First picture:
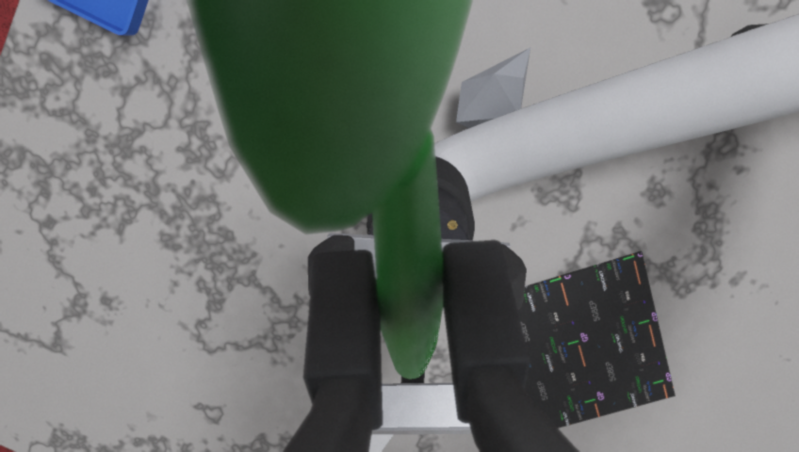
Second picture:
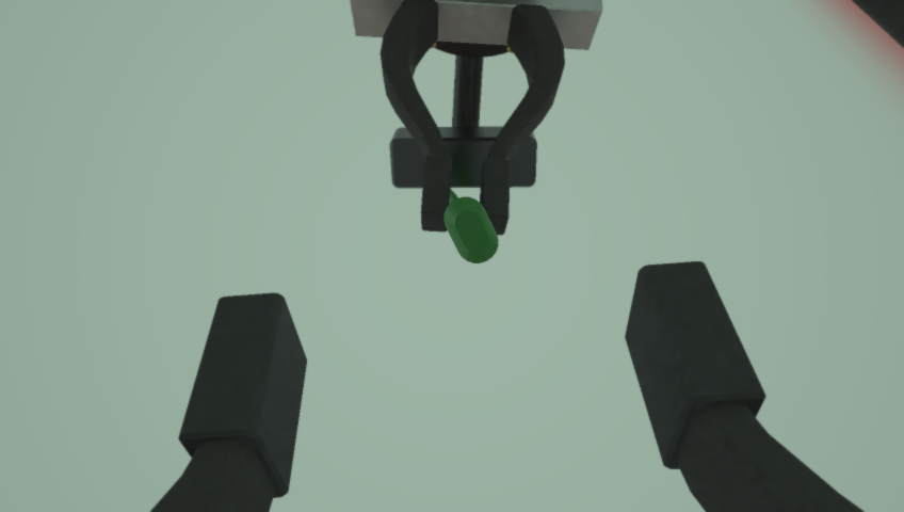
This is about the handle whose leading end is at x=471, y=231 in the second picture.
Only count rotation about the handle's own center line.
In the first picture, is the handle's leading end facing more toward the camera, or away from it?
Away
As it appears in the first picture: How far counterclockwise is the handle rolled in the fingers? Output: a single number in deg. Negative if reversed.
-30
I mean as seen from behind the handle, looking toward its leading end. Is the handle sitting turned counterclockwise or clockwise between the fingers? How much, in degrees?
Clockwise, 30 degrees
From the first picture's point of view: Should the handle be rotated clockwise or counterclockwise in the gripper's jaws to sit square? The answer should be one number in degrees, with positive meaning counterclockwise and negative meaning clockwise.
30
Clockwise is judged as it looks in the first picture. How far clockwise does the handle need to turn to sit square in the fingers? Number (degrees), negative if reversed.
-30
